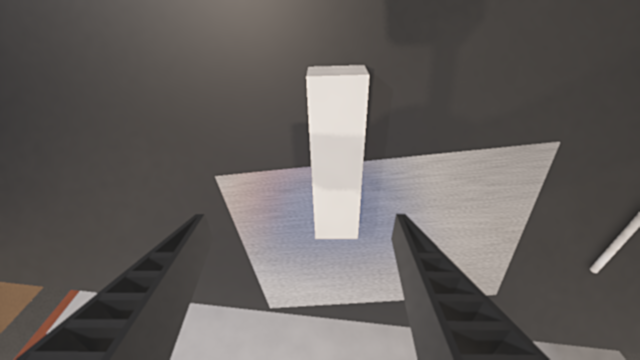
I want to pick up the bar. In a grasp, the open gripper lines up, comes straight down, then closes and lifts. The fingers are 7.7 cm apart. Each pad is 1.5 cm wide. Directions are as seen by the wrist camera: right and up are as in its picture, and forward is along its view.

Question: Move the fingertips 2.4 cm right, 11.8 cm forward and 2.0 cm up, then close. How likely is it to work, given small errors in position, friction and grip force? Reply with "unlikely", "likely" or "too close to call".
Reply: likely

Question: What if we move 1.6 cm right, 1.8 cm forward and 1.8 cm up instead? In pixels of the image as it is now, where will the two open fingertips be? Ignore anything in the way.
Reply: (256, 182) and (415, 182)

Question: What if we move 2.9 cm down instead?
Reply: (209, 295) and (393, 295)

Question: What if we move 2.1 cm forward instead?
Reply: (226, 219) and (382, 219)

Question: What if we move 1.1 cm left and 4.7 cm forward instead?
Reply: (222, 213) and (352, 212)
